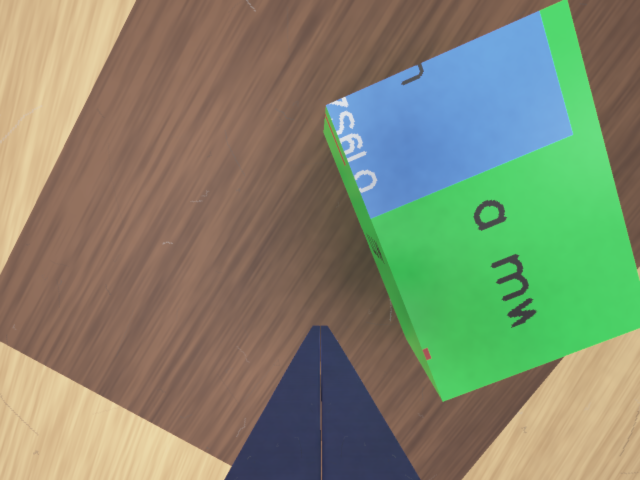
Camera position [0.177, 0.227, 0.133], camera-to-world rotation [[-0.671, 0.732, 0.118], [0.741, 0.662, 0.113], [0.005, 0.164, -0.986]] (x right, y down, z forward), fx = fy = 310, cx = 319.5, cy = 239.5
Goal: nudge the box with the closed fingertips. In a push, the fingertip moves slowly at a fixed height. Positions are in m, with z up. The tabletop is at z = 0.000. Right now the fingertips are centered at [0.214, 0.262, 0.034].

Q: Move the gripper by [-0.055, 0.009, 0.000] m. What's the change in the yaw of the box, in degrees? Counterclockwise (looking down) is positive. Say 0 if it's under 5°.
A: 0
